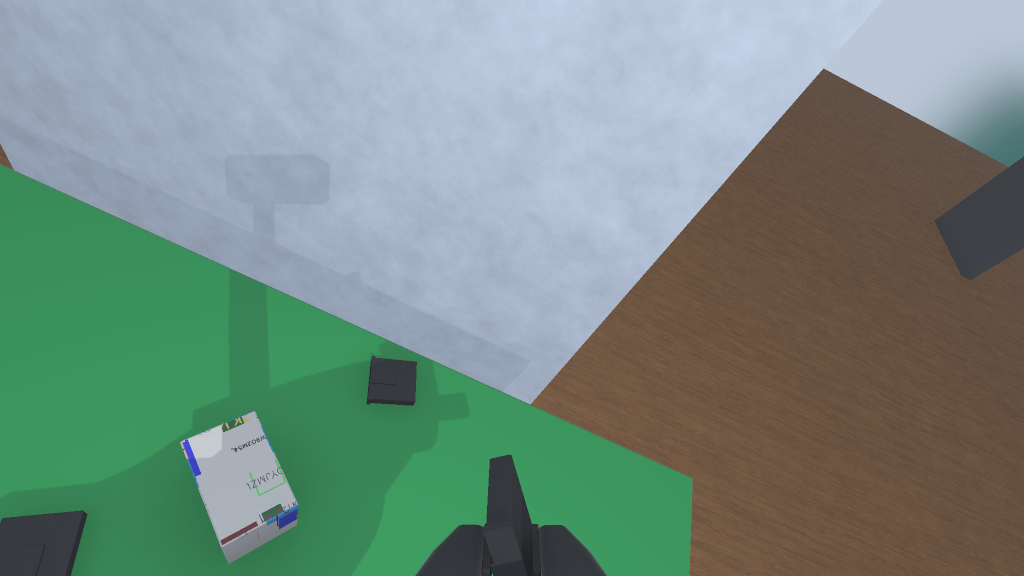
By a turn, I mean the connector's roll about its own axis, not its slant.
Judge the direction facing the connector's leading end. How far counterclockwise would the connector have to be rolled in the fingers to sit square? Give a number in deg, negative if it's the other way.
14
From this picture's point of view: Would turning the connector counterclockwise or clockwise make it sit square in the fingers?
Clockwise
